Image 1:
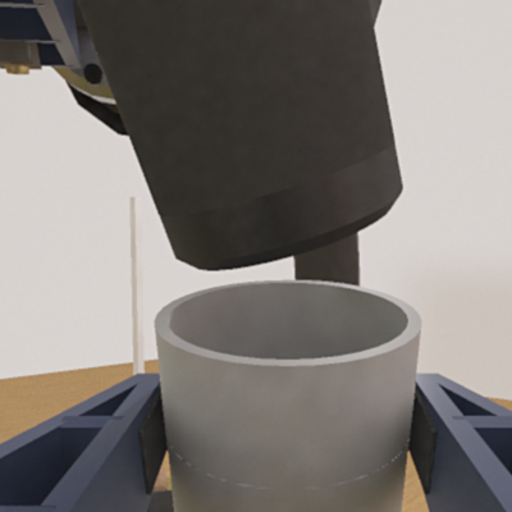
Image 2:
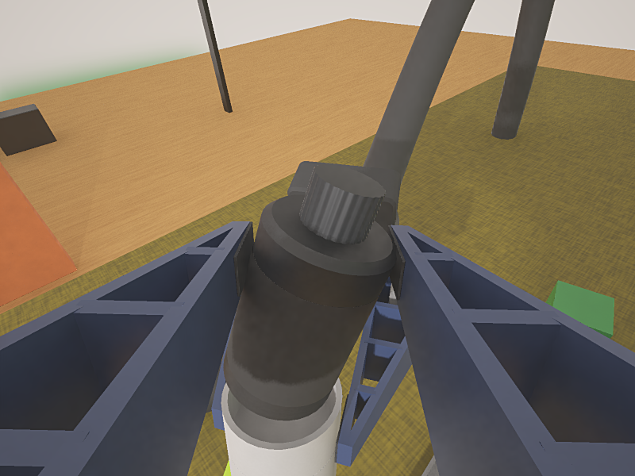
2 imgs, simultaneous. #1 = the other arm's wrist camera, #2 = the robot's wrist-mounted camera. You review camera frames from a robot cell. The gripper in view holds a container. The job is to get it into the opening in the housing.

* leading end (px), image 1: (289, 231)
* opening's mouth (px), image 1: (287, 313)
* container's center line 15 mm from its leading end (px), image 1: (259, 125)
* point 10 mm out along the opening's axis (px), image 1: (287, 248)
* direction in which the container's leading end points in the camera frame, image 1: [0.28, 0.86, 0.43]
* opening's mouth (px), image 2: (282, 391)
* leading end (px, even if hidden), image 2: (278, 371)
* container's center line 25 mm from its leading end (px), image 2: (299, 314)
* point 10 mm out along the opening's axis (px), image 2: (282, 369)
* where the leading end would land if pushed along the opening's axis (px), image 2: (279, 397)
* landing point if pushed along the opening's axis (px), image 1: (289, 308)
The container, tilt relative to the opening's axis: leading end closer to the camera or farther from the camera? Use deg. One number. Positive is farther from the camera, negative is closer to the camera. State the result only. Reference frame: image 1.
2
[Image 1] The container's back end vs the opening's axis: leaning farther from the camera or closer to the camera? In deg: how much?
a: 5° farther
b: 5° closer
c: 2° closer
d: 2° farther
c
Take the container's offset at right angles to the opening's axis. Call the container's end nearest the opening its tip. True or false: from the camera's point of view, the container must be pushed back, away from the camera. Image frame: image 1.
False
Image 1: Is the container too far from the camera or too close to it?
Too far from the camera, by 3 mm.
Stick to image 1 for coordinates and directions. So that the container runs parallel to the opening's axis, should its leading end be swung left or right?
left
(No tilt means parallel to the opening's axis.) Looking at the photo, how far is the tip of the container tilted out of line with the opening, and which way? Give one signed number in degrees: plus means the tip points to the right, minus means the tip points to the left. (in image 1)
16°
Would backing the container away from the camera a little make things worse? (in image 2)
No
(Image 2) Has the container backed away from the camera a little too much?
No
